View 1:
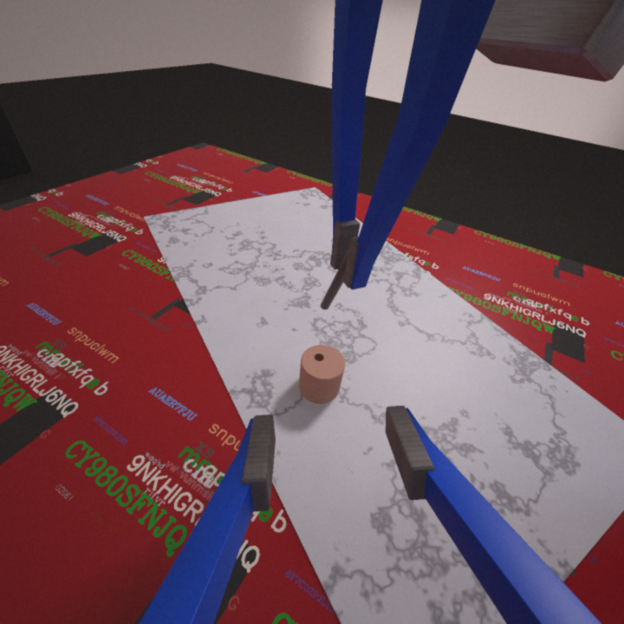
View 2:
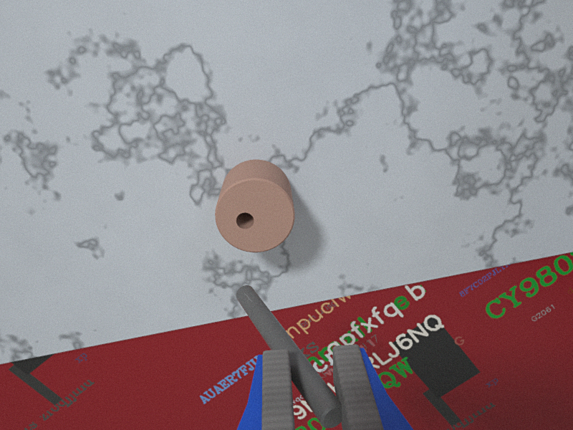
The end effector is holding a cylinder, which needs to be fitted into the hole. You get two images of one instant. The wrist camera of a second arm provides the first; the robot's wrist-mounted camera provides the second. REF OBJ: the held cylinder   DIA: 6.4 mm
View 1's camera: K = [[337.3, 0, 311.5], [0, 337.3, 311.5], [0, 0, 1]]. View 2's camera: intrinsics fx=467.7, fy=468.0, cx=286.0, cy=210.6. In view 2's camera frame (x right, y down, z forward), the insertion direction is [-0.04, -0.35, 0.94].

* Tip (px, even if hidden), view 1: (324, 306)
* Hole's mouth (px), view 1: (319, 357)
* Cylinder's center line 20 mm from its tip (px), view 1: (332, 292)
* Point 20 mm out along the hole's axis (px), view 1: (321, 340)
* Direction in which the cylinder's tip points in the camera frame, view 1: [-0.21, 0.43, 0.88]
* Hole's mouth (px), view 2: (245, 220)
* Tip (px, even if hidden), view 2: (244, 293)
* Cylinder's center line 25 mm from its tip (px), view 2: (272, 332)
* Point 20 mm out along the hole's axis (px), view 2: (242, 238)
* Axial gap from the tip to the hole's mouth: 58.8 mm
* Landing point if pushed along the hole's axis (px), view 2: (250, 226)
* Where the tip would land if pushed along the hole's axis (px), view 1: (316, 360)
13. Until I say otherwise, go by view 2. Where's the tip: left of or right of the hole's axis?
Right
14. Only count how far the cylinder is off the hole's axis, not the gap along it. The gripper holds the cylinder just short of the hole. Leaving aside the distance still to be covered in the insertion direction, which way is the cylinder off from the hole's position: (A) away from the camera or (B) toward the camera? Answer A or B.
A
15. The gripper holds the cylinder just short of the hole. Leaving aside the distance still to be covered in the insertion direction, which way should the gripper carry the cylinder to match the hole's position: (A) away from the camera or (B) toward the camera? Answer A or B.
B
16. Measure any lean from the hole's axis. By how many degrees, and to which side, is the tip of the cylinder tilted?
21° to the left
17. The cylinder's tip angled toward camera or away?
away
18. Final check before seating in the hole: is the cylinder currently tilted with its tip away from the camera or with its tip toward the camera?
It is tilted with its tip 4° away from the camera.
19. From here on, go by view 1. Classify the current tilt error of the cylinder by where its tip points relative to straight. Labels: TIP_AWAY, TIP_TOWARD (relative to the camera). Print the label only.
TIP_AWAY
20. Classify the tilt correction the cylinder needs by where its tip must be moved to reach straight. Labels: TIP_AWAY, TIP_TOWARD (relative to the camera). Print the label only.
TIP_TOWARD
